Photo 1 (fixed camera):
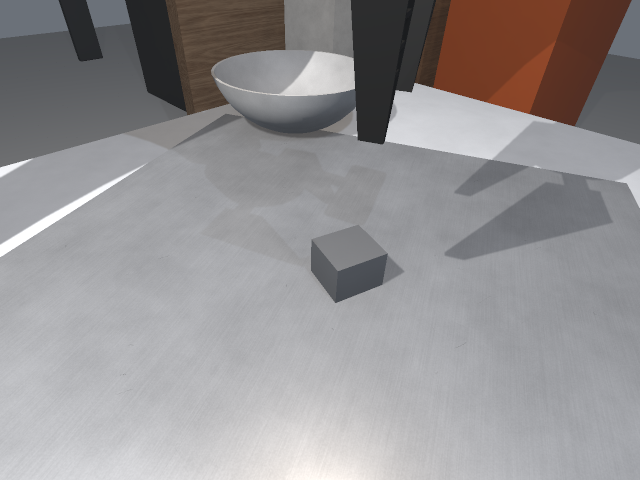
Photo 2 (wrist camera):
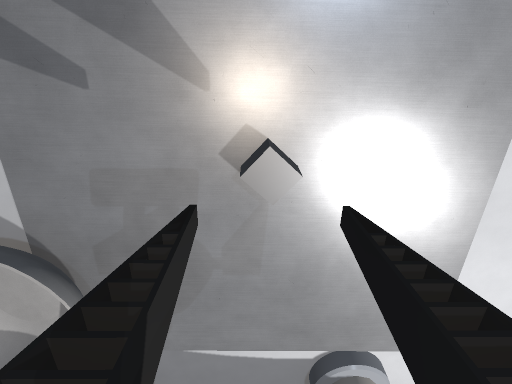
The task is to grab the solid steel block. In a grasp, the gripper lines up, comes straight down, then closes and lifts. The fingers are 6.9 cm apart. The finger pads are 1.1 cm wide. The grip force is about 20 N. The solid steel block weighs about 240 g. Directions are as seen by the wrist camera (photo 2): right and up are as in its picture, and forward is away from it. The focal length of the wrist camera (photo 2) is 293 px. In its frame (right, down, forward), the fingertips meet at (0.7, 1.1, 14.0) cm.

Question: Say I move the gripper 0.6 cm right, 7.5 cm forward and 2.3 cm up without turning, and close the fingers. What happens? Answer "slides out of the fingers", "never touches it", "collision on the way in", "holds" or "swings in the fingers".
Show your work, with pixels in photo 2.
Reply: Open fingertips: (225, 175) and (319, 176)
Their height above the table: 3.1 cm
Way in: clear.
Between the pads: nothing. They close 0.5 cm short of it.
Answer: never touches it

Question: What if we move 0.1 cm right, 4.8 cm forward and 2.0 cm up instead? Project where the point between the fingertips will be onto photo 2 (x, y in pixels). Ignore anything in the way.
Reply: (268, 177)

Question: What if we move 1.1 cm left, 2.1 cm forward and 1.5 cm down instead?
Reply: (248, 240)

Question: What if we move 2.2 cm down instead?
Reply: (269, 261)

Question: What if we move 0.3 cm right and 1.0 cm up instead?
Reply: (275, 193)

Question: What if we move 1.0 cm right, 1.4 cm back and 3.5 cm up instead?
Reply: (293, 135)

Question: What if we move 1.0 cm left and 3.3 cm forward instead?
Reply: (250, 210)

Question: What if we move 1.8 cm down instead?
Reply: (269, 253)

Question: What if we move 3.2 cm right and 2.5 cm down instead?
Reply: (337, 267)
